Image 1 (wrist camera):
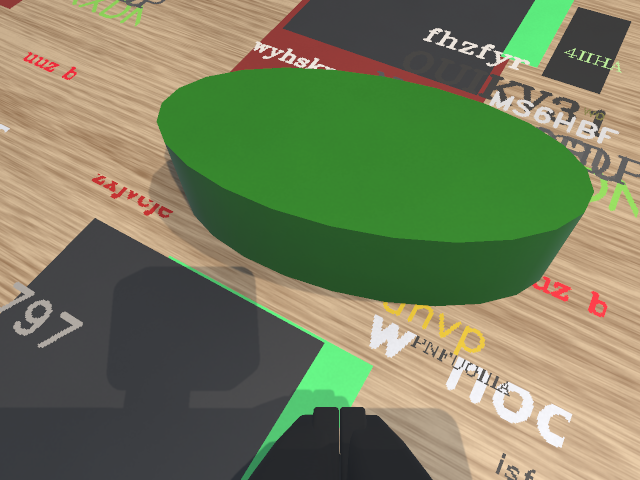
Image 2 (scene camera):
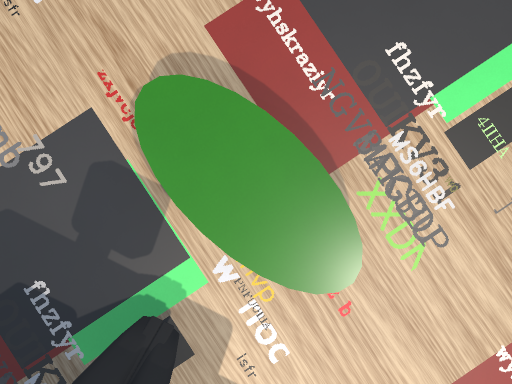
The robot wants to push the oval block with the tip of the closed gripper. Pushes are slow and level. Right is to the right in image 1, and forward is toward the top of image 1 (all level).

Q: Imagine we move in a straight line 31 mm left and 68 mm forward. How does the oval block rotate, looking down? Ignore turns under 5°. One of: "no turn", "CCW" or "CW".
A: CW
